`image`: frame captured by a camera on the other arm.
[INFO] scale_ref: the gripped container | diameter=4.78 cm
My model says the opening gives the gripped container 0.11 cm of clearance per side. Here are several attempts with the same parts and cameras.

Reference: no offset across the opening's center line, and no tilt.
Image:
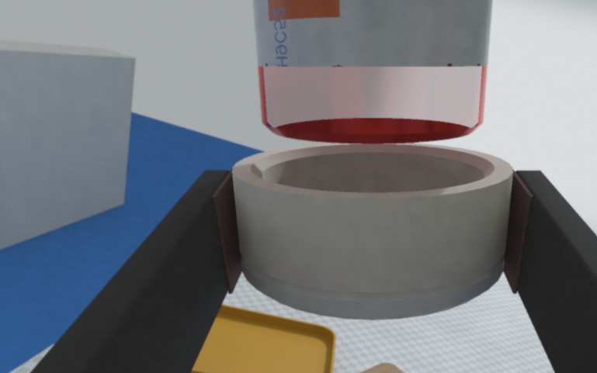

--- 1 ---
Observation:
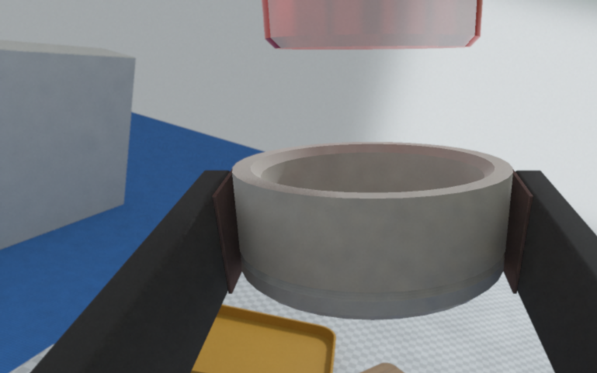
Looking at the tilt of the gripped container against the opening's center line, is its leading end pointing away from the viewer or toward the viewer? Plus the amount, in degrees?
1 degree away
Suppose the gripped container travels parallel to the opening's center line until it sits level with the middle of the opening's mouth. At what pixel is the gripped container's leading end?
(372,155)
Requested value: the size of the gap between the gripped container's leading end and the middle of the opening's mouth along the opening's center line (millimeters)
24.6

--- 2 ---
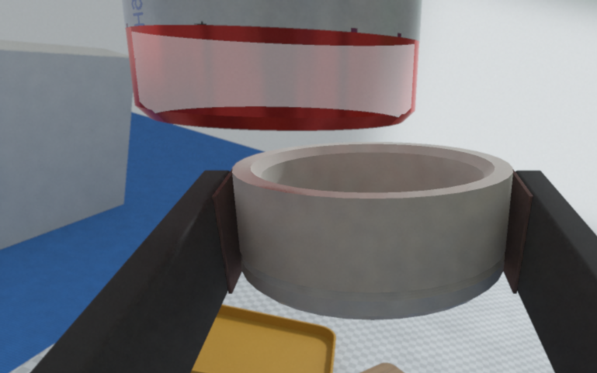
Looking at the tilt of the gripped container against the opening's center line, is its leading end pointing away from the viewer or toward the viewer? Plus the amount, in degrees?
1 degree toward
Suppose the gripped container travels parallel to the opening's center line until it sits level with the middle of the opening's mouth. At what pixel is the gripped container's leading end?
(286,182)
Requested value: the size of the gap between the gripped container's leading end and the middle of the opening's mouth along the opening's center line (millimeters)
12.4

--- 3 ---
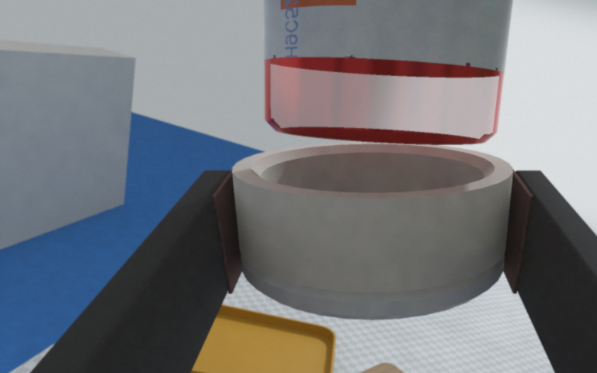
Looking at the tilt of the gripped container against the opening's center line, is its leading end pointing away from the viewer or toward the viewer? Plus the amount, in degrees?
4 degrees toward
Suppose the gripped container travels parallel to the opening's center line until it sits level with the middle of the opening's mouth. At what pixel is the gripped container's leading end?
(380,167)
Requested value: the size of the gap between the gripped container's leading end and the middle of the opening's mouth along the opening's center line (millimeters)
7.1

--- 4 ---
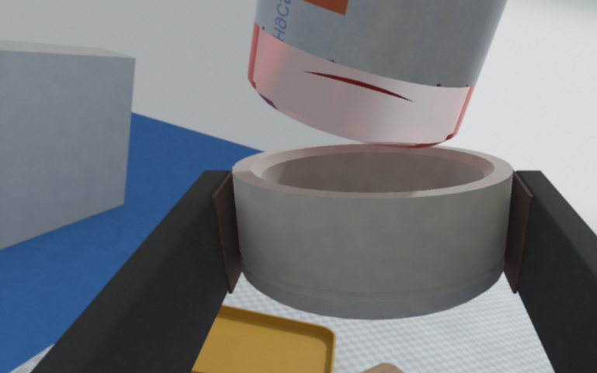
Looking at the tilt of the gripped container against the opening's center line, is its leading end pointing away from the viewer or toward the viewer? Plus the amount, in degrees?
12 degrees away
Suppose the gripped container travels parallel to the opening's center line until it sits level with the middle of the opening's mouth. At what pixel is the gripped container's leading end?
(355,159)
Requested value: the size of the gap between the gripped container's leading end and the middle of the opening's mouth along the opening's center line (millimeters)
12.4

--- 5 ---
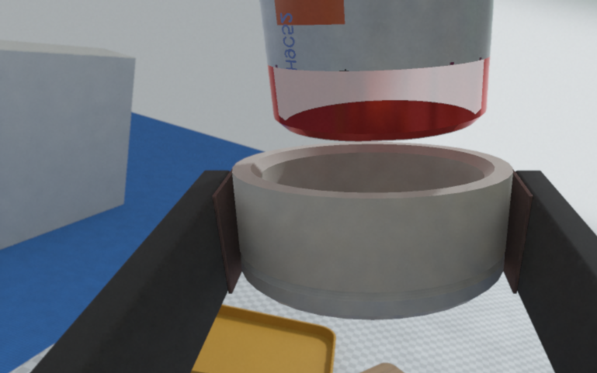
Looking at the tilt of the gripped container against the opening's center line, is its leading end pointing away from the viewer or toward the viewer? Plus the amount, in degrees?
6 degrees away
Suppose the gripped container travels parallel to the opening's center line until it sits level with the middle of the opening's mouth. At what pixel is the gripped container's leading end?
(379,158)
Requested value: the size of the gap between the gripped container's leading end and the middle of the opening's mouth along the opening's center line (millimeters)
9.5

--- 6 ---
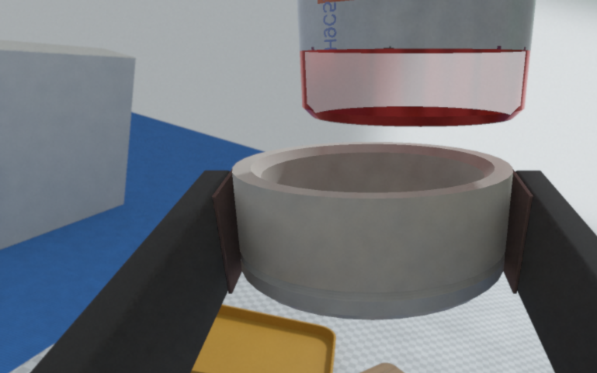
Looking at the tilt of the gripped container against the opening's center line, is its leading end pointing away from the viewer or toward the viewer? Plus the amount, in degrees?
0 degrees
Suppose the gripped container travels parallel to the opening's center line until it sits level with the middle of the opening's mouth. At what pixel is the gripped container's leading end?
(410,161)
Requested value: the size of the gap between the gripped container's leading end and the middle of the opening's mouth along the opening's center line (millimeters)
10.6

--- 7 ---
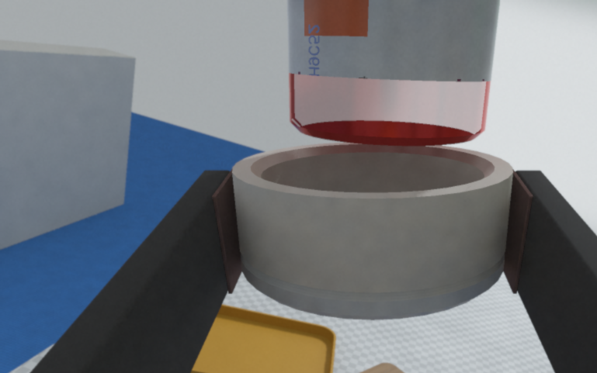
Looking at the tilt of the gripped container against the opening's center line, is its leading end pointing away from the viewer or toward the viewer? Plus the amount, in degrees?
0 degrees
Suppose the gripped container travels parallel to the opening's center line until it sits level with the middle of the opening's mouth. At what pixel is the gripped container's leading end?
(386,152)
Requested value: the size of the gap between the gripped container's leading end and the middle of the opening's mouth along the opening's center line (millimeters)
5.3
